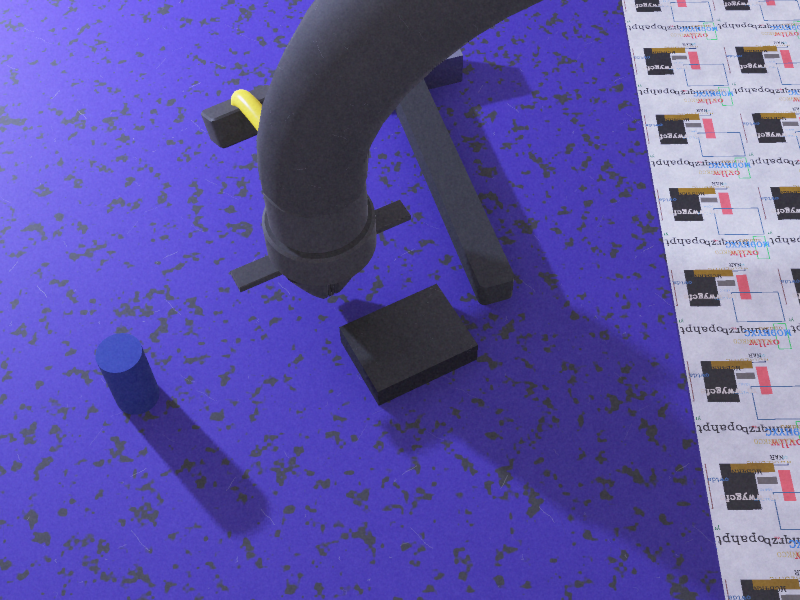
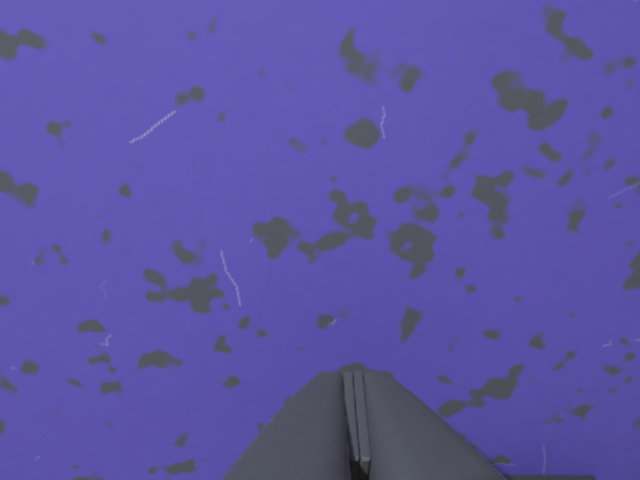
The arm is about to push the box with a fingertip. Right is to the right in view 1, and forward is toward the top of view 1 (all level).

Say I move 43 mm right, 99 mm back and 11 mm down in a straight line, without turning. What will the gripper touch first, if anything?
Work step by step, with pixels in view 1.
Path of the gripper's tip: (327, 289) to (384, 411)
Height above the table: 10 mm to 0 mm
After 31 mm, a finger hits the box at (362, 317).
Answer: The box
